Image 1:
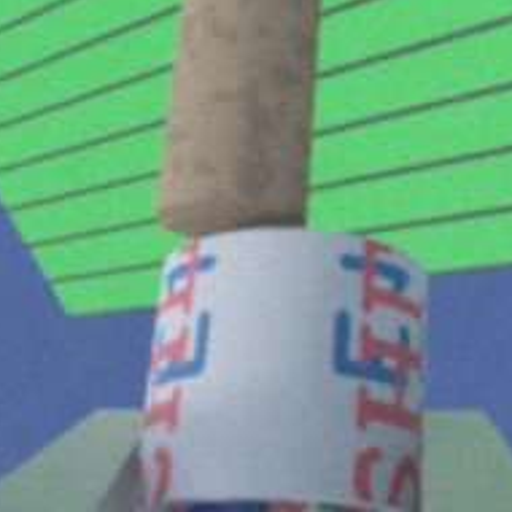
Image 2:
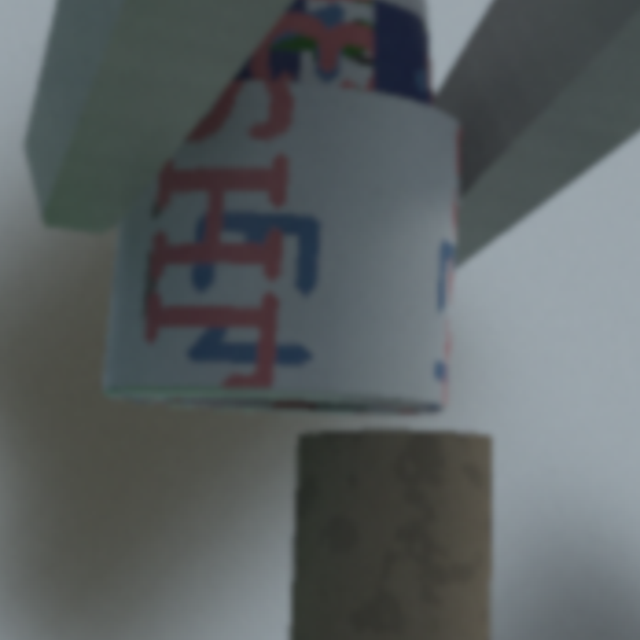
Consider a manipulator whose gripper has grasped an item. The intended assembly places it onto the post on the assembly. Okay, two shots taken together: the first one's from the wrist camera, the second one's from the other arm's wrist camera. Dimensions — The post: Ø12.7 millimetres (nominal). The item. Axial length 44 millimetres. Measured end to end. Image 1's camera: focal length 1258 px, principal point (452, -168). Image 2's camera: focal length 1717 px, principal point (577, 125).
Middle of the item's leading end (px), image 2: (276, 404)
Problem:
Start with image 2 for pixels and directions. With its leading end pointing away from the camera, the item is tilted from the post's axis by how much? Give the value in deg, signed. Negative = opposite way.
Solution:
2
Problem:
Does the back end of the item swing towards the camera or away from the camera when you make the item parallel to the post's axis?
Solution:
Away
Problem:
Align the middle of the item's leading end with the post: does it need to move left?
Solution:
No
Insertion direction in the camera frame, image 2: [0.00, 0.97, -0.25]
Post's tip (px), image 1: (231, 222)
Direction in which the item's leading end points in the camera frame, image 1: [0.00, -0.81, 0.59]
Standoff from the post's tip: 2.2 mm
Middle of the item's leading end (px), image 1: (297, 270)
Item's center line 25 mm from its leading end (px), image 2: (303, 40)
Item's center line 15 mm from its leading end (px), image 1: (282, 460)
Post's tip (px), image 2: (396, 436)
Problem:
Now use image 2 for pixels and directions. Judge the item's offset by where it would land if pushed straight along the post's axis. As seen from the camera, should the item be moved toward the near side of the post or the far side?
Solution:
near
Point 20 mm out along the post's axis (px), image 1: (205, 490)
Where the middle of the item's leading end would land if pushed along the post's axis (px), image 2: (275, 438)
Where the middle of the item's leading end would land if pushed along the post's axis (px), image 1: (299, 244)
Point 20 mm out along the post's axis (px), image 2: (403, 138)
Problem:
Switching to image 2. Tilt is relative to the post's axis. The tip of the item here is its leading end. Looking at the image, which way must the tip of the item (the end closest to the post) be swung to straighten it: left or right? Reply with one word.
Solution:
right
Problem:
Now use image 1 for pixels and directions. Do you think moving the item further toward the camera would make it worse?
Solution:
No
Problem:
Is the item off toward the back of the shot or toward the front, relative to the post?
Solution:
Toward the back
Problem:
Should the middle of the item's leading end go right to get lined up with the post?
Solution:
No
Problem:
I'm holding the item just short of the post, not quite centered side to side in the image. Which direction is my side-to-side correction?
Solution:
Leftward.
